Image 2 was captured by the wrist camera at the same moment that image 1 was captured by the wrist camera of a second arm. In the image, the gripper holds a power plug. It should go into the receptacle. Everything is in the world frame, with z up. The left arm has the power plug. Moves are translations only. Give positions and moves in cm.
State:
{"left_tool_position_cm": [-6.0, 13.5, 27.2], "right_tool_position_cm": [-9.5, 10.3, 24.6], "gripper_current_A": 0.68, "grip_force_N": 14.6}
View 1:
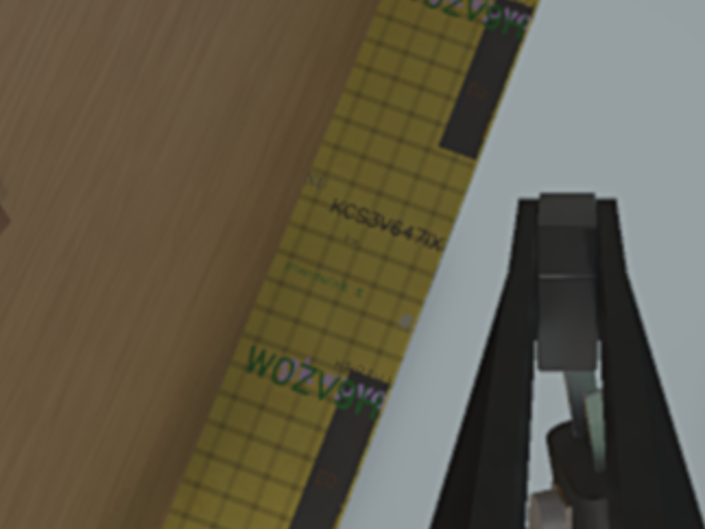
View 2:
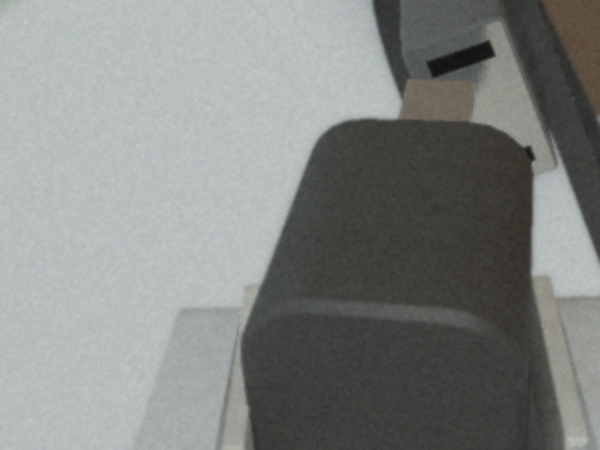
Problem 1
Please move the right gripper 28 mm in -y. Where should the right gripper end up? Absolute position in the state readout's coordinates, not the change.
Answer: [-9.5, 7.5, 24.6]
